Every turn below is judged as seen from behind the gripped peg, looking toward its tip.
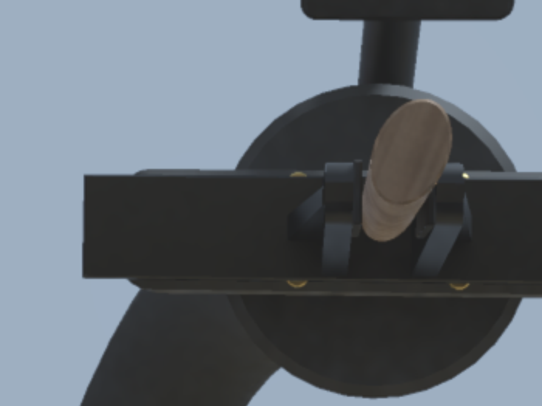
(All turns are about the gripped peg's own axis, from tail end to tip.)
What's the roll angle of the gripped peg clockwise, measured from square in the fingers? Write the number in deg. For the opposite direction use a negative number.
-22
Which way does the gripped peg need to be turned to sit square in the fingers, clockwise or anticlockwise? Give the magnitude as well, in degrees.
Clockwise, 22 deg
